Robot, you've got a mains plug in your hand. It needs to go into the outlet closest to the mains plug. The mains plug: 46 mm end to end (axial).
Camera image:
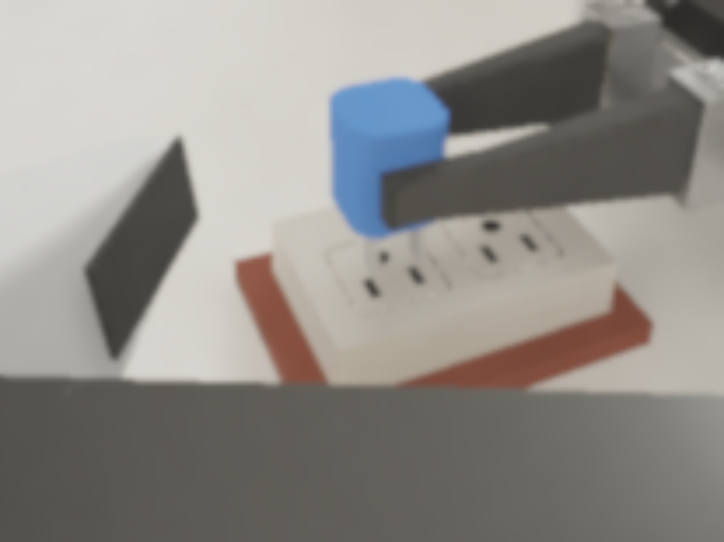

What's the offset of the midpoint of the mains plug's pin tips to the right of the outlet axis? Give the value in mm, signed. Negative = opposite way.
0.0

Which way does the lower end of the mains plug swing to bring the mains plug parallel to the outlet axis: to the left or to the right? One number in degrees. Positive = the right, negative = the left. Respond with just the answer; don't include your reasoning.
0.0
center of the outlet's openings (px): (386, 270)
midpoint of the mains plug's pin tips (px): (386, 251)
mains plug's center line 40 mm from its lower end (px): (387, 124)
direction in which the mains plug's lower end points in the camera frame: [-0.07, 0.84, 0.53]
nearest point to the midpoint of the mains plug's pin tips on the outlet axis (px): (386, 251)
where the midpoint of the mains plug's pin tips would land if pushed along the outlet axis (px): (386, 270)
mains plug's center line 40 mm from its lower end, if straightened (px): (387, 124)
